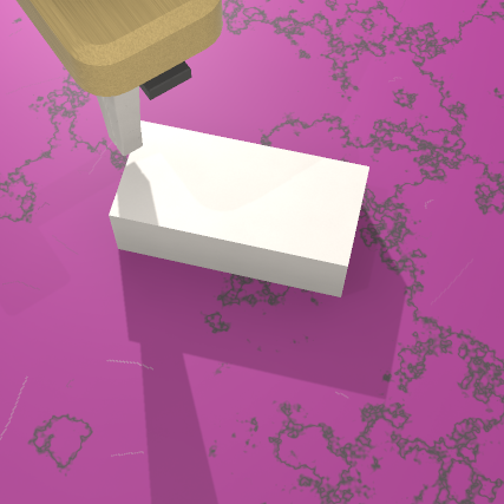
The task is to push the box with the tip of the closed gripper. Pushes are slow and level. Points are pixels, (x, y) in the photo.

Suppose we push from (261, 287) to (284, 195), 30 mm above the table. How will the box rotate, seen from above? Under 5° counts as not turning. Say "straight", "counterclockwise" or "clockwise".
counterclockwise
